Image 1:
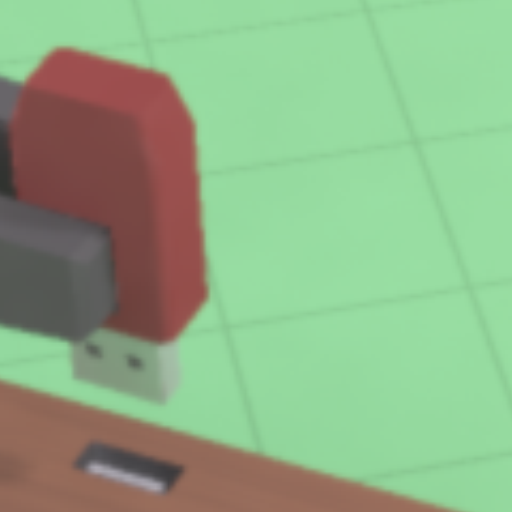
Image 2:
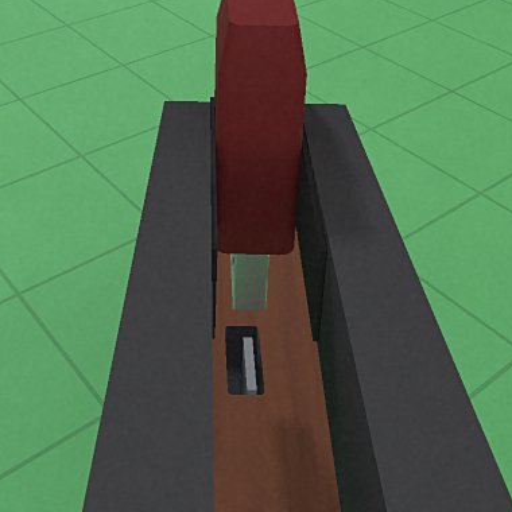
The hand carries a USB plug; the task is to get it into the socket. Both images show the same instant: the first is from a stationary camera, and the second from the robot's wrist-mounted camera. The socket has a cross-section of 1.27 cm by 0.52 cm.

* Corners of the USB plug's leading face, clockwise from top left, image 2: [230, 250], [260, 251], [266, 312], [232, 311]
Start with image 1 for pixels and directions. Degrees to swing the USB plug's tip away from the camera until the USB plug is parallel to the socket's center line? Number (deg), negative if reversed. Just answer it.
0
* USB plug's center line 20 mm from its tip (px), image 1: [114, 247]
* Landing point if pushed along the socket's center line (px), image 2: [243, 353]
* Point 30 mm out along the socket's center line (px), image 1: [109, 271]
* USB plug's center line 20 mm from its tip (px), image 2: [253, 161]
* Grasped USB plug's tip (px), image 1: [127, 381]
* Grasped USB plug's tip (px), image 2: [247, 280]
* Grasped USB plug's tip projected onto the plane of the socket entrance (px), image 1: [136, 469]
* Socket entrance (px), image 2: [243, 358]
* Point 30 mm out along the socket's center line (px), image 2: [252, 189]
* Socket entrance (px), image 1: [128, 467]
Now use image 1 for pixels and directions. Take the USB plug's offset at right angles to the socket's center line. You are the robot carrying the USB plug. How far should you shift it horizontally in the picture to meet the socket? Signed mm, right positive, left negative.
-0.8 mm
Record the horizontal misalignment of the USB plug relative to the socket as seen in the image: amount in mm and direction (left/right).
0.8 mm right
